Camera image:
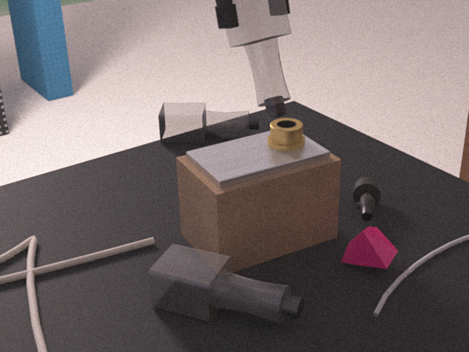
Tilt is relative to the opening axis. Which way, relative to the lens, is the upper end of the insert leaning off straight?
Away from the lens

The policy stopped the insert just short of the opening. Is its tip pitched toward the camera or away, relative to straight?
Its tip is pitched toward the camera.

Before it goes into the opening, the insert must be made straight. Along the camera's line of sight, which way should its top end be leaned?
Toward the camera

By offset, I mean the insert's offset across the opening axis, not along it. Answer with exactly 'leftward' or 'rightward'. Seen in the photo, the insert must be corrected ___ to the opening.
rightward

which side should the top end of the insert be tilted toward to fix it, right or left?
right

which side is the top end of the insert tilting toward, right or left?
left

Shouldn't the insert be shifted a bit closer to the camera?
No

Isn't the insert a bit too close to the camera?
Yes
